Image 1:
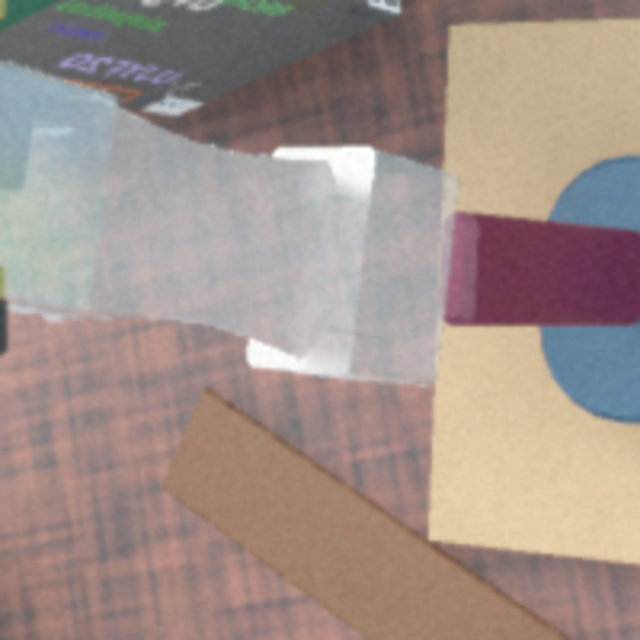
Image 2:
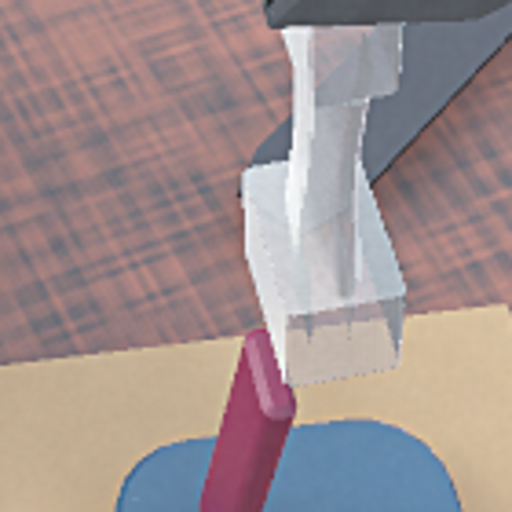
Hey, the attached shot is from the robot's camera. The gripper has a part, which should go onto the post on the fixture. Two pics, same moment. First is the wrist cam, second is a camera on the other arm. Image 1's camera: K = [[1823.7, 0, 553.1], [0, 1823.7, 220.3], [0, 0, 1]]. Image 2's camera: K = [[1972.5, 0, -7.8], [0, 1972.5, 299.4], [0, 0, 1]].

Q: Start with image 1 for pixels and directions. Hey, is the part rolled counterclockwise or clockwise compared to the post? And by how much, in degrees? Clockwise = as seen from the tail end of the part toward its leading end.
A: 0 degrees
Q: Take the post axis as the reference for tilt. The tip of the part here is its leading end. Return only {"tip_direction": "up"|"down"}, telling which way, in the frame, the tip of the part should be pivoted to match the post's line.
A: {"tip_direction": "up"}
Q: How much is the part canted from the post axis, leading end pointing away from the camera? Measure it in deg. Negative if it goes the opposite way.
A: -7
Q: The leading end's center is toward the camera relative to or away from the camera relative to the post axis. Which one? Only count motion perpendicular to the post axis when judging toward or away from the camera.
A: Toward
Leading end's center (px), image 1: (399, 277)
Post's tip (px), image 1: (453, 268)
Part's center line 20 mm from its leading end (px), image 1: (251, 244)
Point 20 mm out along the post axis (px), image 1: (343, 263)
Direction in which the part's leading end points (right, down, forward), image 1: [0.56, 0.16, 0.82]
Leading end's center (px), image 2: (319, 305)
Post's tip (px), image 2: (272, 368)
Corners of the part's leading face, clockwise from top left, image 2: (242, 245), (351, 224), (401, 369), (286, 390)
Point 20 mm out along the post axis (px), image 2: (302, 270)
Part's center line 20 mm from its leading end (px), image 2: (324, 181)
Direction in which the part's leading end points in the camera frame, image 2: [0.11, 0.61, 0.79]
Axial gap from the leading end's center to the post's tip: 14.5 mm
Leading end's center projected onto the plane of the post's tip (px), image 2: (297, 374)
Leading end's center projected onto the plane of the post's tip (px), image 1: (475, 280)
